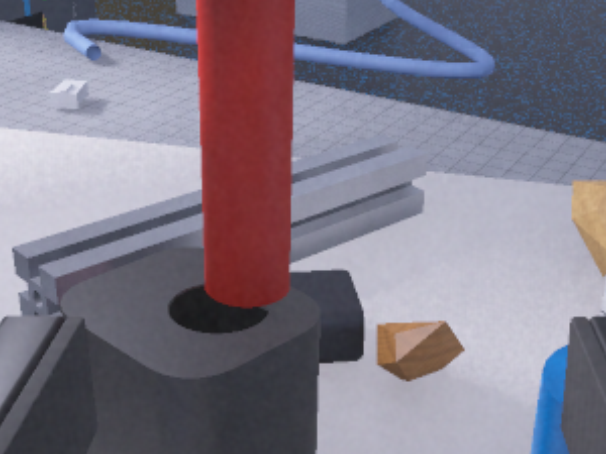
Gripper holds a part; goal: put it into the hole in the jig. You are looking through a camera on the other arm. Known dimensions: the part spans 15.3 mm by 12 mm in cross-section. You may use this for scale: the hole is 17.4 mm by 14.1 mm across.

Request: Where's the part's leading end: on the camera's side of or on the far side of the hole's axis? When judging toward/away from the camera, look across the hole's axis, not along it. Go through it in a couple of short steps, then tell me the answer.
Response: Lower end at (247, 285), hole at (219, 306)
Gap along the axis ≈ 2.0 mm
Pushed straight in, it lands at (247, 295)
Its miss has a component of 11.2 px away from the camera
Scale that way ≈ 2.78 px/mm
Offset = 11.2 / 2.78 = 4.0 mm
=> Far side
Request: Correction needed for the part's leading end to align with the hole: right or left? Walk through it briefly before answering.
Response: Lower end at (247, 285), hole at (219, 306)
Gap along the axis ≈ 2.0 mm
Pushed straight in, it lands at (247, 295)
Its miss has a component of 28.8 px right
Scale that way ≈ 5.66 px/mm
Offset = 28.8 / 5.66 = 5.1 mm
=> Left
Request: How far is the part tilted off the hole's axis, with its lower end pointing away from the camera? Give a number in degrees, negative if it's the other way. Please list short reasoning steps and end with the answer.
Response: Lower end at (247, 285)
30 mm back along its center line: (246, 127)
If it were straight, that would be at (245, 126)
The difference has a component of 1.2 px towards the camera
At about 2.13 px/mm, that's 1.2 / 2.13 = 0.6 mm
Its back end leans asin(0.6 / 30) = 1° that way, so its lower end points away from the camera
=> +1
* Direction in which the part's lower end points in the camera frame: [-0.05, 0.86, 0.51]
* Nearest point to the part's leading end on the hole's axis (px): (219, 296)
